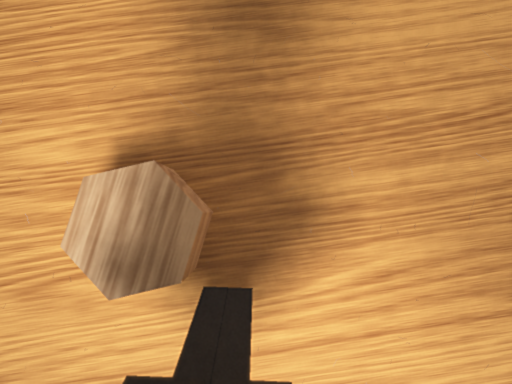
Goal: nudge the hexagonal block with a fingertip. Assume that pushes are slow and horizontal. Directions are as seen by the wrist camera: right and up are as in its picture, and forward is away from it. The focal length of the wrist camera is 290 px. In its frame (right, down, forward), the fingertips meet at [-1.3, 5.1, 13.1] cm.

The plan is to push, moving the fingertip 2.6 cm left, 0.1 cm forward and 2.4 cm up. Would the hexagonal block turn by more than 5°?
No
